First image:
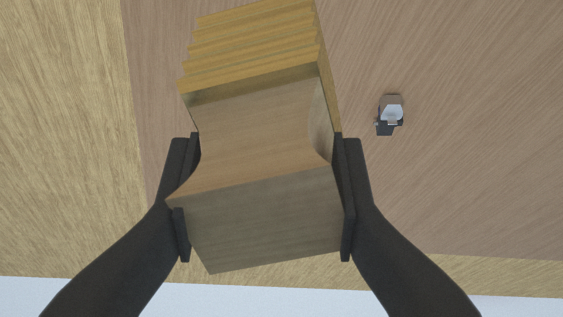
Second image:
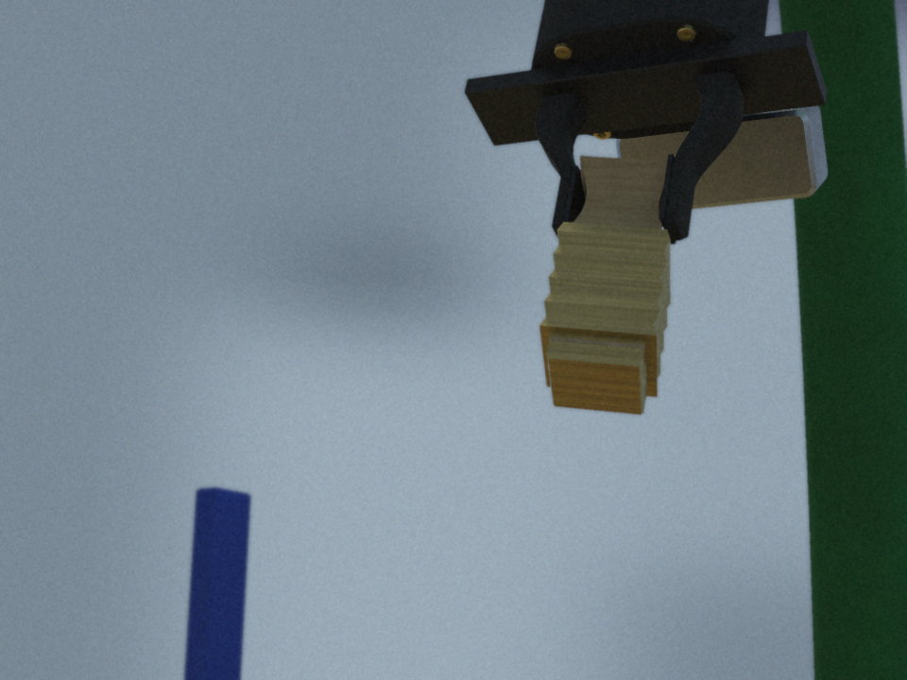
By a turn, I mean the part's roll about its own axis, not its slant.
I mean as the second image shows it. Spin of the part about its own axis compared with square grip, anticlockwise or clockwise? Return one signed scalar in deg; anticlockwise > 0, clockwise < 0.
-16
